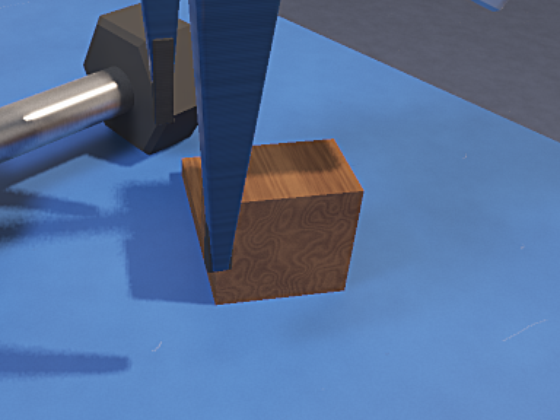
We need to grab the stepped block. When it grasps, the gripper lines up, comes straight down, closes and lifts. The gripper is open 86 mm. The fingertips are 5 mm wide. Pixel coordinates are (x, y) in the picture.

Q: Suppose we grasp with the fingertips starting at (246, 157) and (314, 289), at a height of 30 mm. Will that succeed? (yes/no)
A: yes
